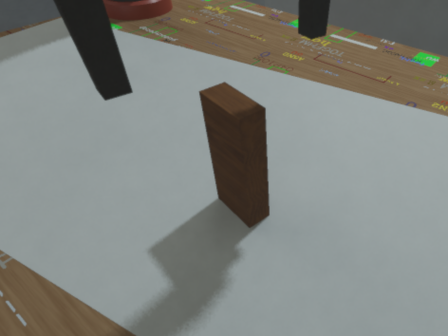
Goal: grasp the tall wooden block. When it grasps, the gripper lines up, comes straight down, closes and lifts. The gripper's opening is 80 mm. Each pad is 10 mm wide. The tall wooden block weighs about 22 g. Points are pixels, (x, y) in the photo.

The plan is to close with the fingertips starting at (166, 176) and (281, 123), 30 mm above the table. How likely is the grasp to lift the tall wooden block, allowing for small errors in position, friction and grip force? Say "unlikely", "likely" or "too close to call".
too close to call
